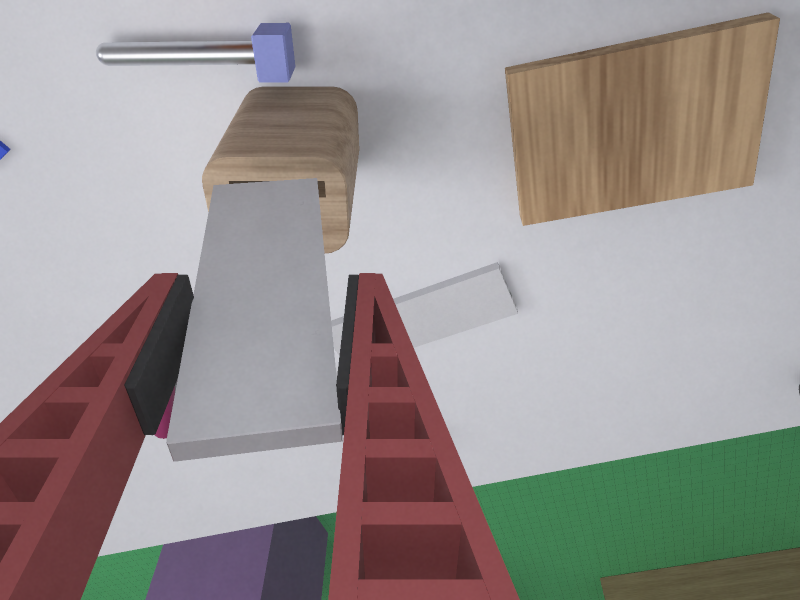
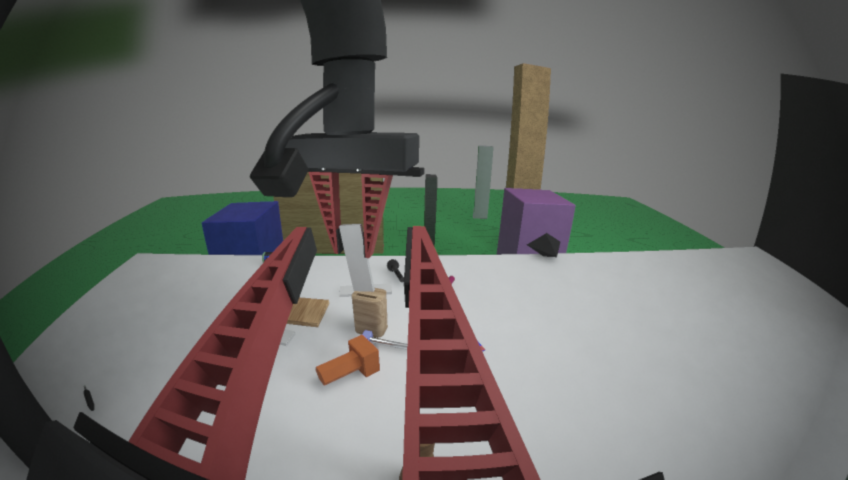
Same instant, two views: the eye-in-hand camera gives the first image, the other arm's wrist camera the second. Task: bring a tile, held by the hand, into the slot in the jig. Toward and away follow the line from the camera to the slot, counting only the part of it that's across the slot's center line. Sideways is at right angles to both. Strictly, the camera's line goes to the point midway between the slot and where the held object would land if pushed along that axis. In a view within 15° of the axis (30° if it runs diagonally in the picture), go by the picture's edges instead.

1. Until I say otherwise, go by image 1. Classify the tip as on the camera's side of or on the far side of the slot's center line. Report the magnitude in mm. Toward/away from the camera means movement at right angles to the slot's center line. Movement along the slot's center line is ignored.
Camera's side, 4.7 mm
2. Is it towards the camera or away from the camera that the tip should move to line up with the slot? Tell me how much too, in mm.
Away, 4.7 mm
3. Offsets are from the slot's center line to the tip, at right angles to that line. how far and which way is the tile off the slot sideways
2.3 mm left
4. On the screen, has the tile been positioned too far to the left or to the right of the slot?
It has been positioned too far to the left.
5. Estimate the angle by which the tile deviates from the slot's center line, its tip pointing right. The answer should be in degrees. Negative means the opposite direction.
-8
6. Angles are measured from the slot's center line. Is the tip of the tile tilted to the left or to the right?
The tip is tilted to the left.
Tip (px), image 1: (267, 189)
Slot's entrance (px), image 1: (277, 189)
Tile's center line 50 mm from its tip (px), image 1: (261, 337)
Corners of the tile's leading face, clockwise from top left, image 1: (213, 184), (317, 177), (318, 193), (217, 201)
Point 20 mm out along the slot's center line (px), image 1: (263, 233)
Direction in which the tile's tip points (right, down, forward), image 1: [-0.15, -0.61, 0.78]
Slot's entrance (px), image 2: (366, 295)
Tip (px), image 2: (364, 290)
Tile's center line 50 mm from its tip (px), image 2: (354, 245)
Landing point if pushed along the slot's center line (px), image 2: (364, 298)
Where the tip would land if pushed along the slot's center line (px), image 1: (274, 169)
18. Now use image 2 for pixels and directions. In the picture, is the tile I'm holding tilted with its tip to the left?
No
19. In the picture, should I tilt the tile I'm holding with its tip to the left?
Yes
